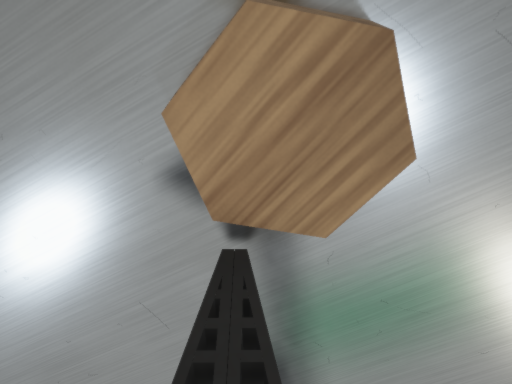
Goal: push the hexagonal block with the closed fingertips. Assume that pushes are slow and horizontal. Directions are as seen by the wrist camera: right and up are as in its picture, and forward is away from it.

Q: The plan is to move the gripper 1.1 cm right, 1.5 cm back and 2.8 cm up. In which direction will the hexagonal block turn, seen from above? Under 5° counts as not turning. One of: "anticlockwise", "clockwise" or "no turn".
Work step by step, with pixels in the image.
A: The push goes from (235, 260) to (267, 181).
In the image, it goes mostly up.
The center of mass is at (289, 123).
The push's line passes through the center of mass.
Pushing up, through the center of mass, slides it with almost no turn.
Answer: no turn

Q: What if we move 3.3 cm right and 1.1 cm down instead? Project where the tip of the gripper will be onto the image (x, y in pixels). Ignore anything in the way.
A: (328, 292)
